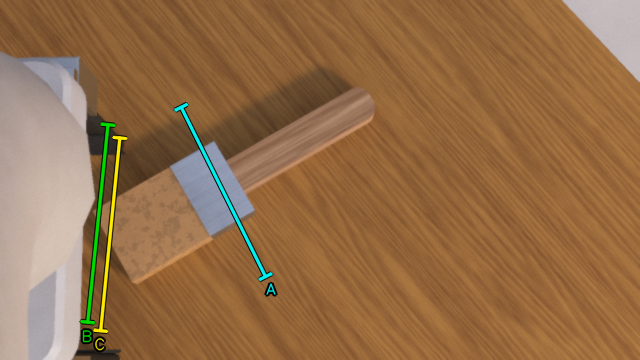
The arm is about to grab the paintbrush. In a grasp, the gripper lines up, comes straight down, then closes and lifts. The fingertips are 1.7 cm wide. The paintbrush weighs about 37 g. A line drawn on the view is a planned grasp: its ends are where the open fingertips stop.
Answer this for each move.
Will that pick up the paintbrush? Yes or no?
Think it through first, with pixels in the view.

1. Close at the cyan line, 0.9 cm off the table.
Open fingertips: (181, 107) and (265, 276)
Way in: clear.
The fingers overlap it by 0.4 cm from their tips.
Width at the pads: 4.2 cm
Once gripped, the pads press on it head-on.
Weight: about 37 g
Center of mass: (225, 184), 0.2 cm horizontally from the middle of where it's gripped
The pads can hold that.
Answer: Yes
